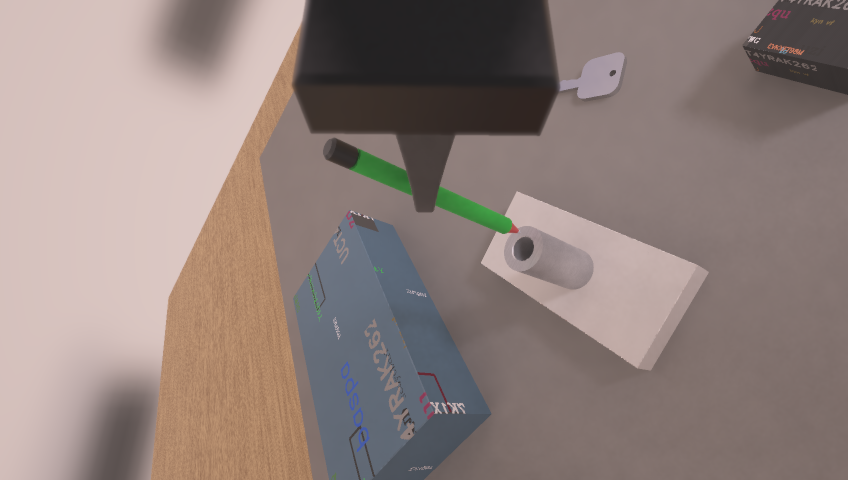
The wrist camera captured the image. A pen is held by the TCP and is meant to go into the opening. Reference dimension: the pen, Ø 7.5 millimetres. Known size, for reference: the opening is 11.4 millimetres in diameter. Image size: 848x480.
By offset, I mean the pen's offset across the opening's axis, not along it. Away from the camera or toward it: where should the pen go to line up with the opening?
Toward it
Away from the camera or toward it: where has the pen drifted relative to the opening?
Away from it
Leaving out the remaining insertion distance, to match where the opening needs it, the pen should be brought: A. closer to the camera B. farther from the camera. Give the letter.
A
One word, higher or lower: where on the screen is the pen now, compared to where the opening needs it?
higher
